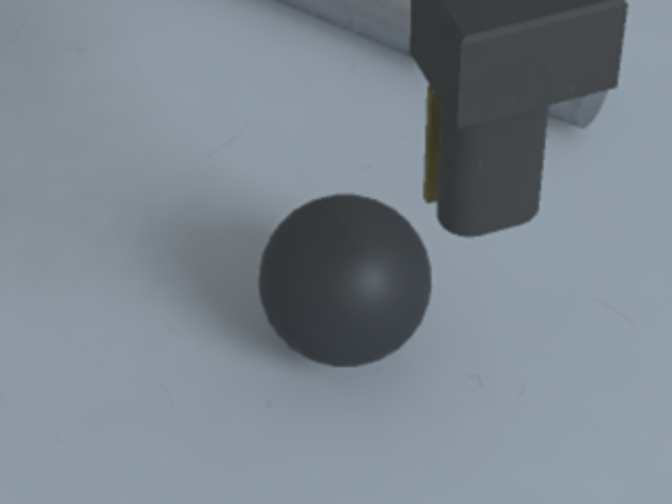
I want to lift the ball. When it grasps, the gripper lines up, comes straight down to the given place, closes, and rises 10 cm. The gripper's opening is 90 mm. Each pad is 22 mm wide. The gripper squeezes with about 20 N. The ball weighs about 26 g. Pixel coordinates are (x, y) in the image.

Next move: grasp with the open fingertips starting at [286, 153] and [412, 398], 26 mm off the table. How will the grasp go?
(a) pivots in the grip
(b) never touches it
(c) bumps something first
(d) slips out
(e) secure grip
e
